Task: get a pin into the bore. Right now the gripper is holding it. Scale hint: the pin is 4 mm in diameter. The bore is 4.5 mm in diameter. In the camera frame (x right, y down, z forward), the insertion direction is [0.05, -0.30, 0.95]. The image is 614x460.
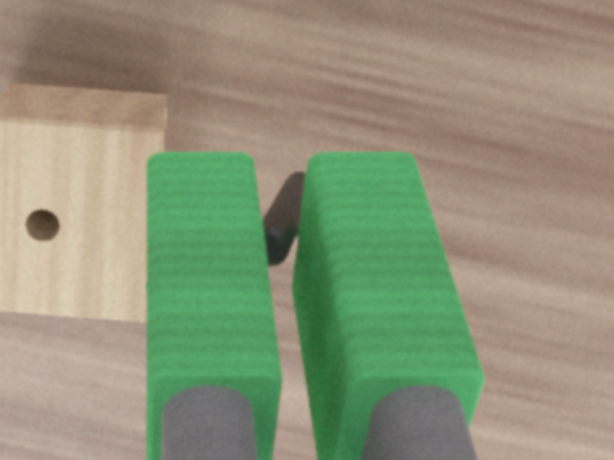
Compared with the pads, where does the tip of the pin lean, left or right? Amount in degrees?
14.9 degrees right

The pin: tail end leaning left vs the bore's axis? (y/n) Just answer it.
Yes

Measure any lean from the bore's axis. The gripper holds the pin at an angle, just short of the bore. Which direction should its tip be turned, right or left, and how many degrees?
Left, 12.4 degrees

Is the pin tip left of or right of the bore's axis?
Right

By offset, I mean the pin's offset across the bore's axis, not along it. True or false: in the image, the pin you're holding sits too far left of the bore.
False

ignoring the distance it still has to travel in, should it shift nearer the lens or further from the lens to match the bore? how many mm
further from the lens, 8.1 mm

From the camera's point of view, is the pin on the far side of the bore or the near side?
The near side

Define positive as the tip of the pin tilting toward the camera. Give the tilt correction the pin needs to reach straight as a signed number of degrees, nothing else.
4.0

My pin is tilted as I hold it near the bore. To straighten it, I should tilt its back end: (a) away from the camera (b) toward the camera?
a

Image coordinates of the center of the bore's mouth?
(42, 225)

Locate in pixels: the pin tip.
(300, 186)

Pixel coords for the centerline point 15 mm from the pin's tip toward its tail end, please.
(285, 217)

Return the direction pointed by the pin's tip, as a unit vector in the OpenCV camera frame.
[0.26, -0.21, 0.94]

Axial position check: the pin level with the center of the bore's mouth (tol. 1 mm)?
Yes

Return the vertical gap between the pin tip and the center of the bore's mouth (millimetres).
0.5

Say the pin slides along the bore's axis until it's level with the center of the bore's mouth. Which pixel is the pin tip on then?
(300, 185)

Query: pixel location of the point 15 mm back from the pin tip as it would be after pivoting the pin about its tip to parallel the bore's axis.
(313, 229)
